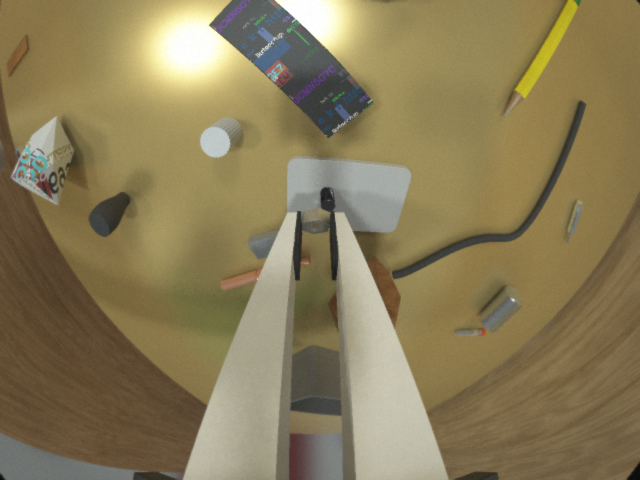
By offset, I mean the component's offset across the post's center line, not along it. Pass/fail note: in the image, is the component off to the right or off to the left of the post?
Off to the left
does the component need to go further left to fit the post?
no
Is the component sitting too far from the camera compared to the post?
No
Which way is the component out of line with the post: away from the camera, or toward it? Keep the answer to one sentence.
It is out of line toward the camera.
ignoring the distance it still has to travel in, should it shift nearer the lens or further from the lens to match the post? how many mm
further from the lens, 3.3 mm
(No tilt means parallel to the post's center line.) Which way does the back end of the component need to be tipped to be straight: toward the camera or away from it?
The back end needs to be tipped toward the camera.
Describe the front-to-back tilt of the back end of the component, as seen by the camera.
Leaning away from the camera
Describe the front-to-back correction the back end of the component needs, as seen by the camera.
Leaning toward the camera
